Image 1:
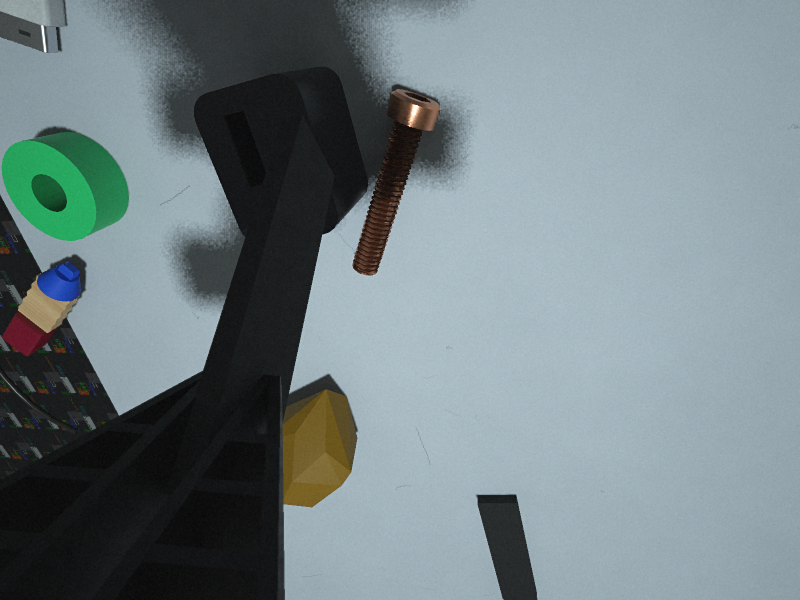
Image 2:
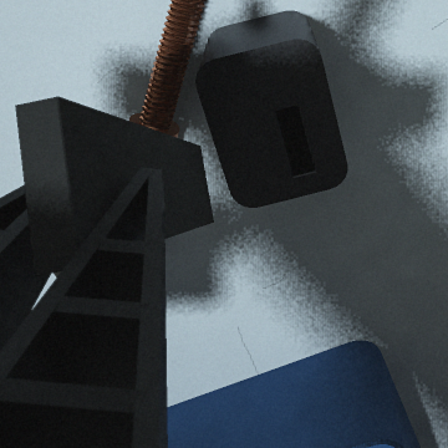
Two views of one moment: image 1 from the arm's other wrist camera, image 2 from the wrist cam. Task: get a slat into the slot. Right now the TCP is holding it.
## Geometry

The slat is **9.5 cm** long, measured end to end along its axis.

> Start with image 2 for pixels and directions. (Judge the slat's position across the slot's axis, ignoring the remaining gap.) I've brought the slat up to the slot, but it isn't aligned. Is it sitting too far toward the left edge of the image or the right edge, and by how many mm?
The left edge, 29 mm
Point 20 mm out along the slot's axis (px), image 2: (299, 171)

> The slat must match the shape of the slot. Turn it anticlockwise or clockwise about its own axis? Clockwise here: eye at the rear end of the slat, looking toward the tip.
Anticlockwise

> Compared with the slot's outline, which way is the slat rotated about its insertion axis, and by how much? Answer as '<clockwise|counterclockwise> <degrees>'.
clockwise 2
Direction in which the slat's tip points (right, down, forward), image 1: [0.08, -0.85, 0.52]
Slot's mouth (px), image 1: (246, 150)
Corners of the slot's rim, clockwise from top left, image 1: (223, 116), (242, 110), (268, 183), (250, 187)

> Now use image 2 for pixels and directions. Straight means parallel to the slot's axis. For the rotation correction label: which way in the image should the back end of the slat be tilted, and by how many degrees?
Right, 7°

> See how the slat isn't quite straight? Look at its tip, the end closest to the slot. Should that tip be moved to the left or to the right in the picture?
Left
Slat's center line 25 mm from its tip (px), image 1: (293, 214)
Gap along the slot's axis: 17 mm

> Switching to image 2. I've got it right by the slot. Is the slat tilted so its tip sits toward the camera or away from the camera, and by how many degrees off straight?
Tip away from the camera, 29°

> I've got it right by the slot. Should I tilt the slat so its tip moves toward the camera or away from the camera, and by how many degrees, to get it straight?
Tip toward the camera, 29°
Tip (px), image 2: (197, 185)
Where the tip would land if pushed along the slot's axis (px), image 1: (329, 137)

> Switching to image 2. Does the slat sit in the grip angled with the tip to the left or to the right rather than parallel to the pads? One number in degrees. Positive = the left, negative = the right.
0
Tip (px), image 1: (310, 148)
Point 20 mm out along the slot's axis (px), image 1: (214, 164)
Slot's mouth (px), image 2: (295, 142)
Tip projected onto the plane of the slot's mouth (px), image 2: (202, 159)

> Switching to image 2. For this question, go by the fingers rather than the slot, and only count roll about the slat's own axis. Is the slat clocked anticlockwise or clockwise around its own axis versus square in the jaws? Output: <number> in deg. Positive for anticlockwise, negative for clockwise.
16

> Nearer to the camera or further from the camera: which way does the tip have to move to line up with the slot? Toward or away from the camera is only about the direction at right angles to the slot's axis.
Nearer

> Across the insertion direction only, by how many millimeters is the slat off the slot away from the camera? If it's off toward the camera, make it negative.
+7 mm

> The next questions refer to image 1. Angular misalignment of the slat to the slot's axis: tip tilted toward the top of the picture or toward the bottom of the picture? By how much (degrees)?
Up, 29 degrees

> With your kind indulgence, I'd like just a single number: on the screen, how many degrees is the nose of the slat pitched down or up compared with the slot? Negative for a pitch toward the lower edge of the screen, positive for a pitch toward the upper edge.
+29°
